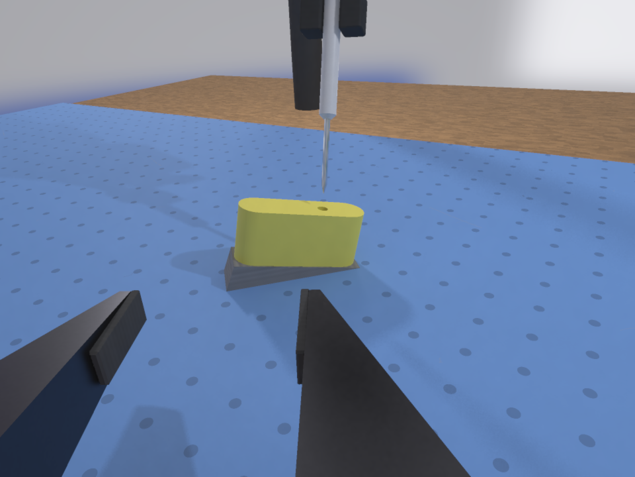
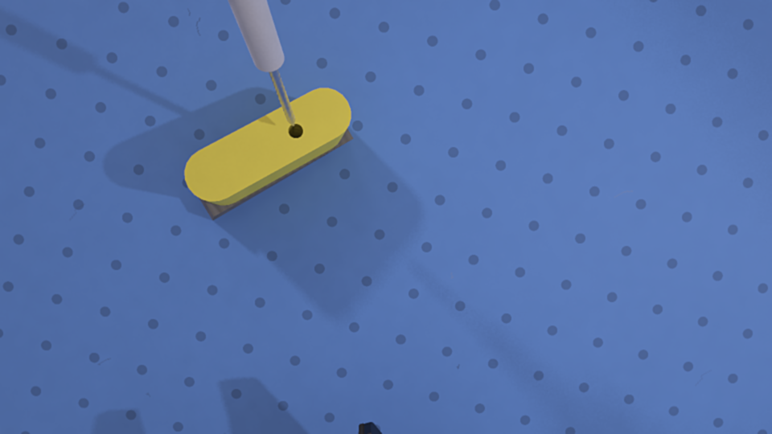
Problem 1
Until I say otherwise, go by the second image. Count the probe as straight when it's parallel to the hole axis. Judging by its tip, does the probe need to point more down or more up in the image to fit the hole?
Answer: up

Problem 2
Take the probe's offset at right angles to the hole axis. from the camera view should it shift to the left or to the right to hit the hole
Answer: to the right

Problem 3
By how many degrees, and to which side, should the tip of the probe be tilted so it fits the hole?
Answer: 11° to the left

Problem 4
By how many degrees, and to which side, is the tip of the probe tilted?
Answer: 11° to the right
